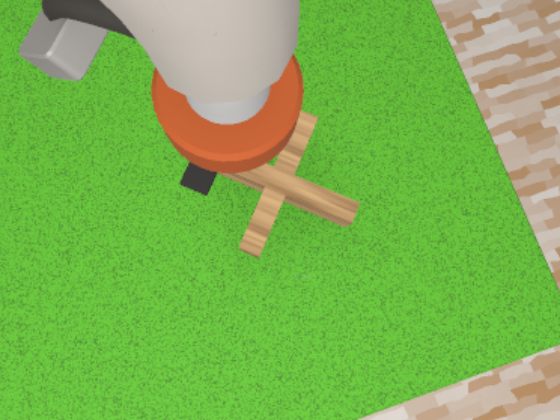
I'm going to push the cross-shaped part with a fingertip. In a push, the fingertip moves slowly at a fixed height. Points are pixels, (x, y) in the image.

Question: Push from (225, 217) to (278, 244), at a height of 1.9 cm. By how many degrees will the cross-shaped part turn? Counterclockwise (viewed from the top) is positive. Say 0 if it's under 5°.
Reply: 30
